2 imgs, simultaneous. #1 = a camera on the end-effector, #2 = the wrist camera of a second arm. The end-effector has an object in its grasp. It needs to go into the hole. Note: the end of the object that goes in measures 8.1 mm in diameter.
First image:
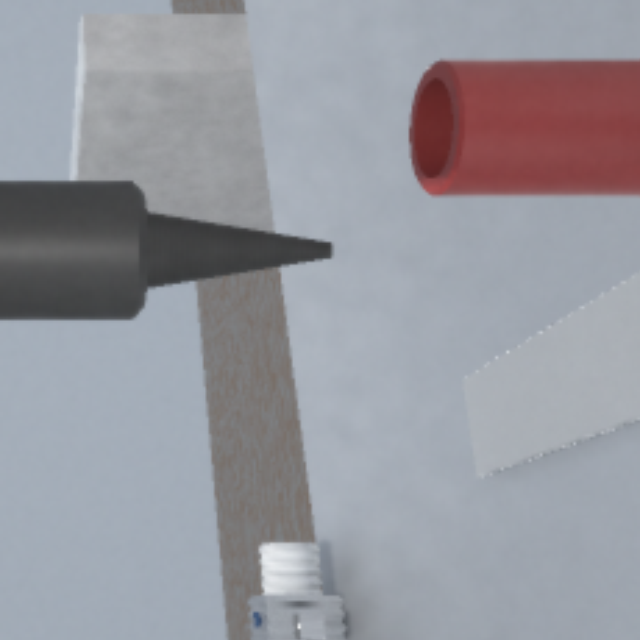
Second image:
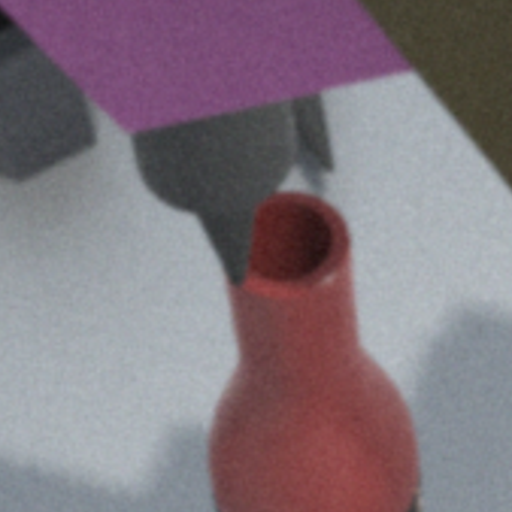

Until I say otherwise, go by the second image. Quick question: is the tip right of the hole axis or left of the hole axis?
Left
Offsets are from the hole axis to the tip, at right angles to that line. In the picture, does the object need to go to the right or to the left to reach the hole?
It needs to go to the right.
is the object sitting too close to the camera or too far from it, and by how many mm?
too close to the camera, 11.3 mm
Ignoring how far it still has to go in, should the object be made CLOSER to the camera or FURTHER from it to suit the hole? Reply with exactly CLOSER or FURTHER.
FURTHER
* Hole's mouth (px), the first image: [432, 128]
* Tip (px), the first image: [330, 250]
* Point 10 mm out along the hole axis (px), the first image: [334, 129]
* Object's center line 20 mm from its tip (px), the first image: [134, 250]
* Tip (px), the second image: [237, 280]
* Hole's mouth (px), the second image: [284, 241]
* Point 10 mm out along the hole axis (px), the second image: [276, 183]
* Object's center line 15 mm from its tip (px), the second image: [222, 186]
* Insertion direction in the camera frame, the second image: [0.02, 0.55, 0.83]
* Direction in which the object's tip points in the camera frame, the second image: [0.02, 0.55, 0.84]
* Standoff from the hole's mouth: 10.5 mm
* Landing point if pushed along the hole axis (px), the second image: [247, 338]
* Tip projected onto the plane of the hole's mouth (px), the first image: [434, 250]
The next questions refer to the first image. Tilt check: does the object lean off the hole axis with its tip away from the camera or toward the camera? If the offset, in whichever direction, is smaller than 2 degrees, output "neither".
neither
